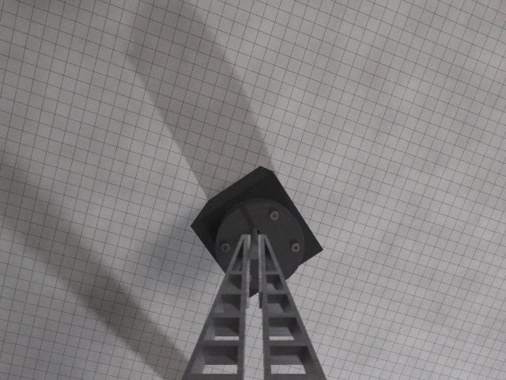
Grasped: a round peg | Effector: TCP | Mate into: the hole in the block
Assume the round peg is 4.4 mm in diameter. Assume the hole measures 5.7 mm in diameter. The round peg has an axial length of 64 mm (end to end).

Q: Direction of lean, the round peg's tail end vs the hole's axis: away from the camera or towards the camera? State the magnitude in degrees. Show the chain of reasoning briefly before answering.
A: If it were straight, the round peg would be seen about 18° from end-on
It's seen about 10° from end-on
Its tail end leans 18 - 10 = 8° towards the camera, so its leading end points away from the camera
=> towards, 8°
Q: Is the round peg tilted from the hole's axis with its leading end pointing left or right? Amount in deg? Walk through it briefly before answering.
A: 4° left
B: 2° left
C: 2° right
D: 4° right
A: Leading end at (254, 231)
50 mm back along its center line: (254, 247)
If it were straight, that would be at (259, 259)
The difference has a component of 3.1 px left
At about 1.87 px/mm, that's 3.1 / 1.87 = 1.7 mm
Its tail end leans asin(1.7 / 50) = 2° that way, so its leading end points right
=> C
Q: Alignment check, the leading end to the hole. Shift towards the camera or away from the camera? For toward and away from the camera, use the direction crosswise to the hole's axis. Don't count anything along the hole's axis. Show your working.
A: Leading end at (254, 231), hole at (256, 233)
Gap along the axis ≈ 0.5 mm
Pushed straight in, it lands at (254, 230)
Its miss has a component of 3.2 px towards the camera
Scale that way ≈ 1.29 px/mm
Offset = 3.2 / 1.29 = 2.5 mm
=> away
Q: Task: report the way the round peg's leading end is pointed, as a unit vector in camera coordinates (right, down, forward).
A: [0.00, 0.00, 1.00]
